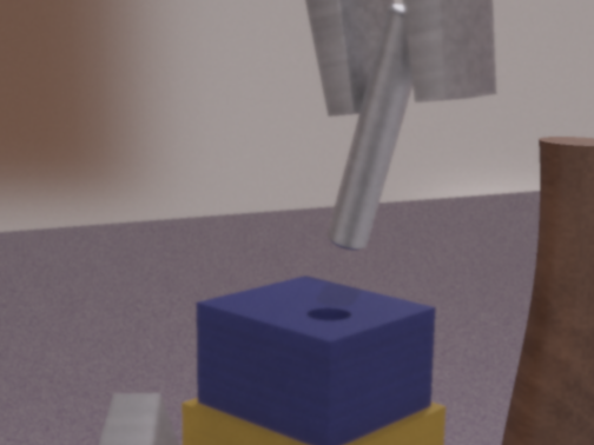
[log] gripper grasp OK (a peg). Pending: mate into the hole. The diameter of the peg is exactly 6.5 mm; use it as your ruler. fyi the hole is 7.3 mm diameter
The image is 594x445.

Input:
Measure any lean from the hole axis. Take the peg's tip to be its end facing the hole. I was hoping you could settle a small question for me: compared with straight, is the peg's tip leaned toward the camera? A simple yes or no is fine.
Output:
No
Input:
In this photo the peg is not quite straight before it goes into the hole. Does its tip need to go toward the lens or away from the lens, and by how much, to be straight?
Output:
Toward the lens, 11°
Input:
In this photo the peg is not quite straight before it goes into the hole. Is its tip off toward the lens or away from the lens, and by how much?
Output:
Away from the lens, 11°
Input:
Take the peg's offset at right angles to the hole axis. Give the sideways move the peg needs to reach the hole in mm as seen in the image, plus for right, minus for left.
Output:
-2.4 mm
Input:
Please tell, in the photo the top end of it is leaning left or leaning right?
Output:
right
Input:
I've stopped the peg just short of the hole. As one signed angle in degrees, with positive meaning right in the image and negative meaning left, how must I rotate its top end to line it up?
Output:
-13°
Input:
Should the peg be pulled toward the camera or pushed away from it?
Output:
pushed
